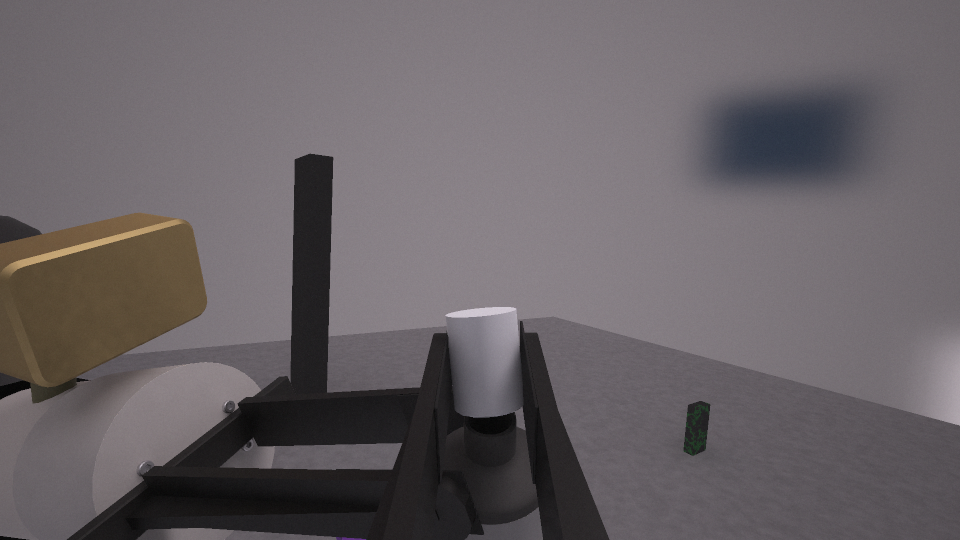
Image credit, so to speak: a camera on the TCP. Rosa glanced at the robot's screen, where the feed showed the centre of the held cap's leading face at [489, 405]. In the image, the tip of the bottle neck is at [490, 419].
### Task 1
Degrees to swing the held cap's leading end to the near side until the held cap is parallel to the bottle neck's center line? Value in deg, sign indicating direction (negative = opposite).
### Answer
-19
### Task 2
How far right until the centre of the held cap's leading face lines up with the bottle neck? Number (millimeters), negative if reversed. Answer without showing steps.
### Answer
0.1
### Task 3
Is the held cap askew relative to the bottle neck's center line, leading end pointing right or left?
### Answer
Right
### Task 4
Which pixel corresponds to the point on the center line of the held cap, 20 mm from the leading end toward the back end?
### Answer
[482, 328]
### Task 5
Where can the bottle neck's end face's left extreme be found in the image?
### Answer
[463, 419]
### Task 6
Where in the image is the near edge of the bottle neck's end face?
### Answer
[490, 438]
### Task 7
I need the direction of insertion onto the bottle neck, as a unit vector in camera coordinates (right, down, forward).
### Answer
[0.01, 0.94, 0.35]
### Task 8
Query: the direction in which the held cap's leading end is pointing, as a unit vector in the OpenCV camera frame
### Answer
[0.09, 1.00, 0.02]
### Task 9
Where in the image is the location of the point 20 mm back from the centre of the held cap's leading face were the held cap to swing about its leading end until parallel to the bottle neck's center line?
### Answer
[489, 336]
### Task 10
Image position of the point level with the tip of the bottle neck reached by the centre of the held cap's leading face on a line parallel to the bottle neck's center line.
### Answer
[489, 419]
